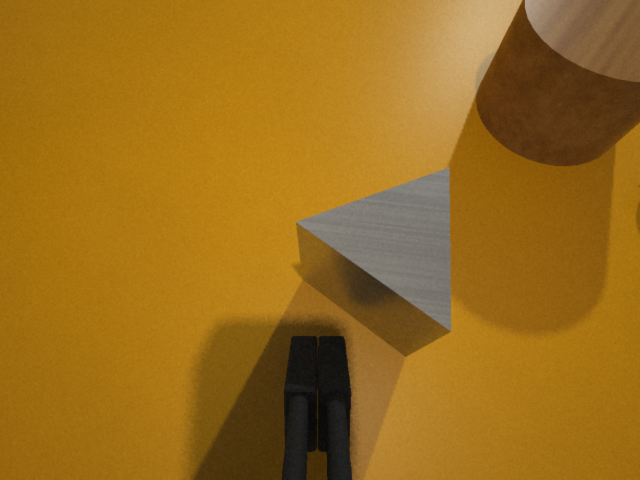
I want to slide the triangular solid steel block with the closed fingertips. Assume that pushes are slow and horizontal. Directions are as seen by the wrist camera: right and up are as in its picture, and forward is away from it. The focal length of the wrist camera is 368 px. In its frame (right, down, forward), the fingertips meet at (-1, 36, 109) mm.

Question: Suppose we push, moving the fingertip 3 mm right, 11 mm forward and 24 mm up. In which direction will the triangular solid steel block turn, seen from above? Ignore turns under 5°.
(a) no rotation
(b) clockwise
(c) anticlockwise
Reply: b

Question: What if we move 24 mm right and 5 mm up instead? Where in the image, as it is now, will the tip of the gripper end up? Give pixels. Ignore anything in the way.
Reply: (400, 345)

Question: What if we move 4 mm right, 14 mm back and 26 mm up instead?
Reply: (334, 279)
